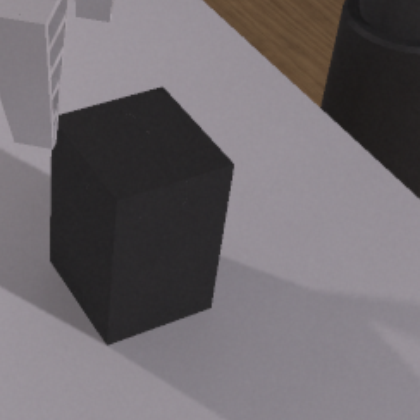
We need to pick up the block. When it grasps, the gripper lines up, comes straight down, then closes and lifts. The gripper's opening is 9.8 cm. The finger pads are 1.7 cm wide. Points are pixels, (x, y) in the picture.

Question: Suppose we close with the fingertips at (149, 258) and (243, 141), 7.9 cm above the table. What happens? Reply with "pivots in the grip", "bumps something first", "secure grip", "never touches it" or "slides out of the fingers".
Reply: slides out of the fingers
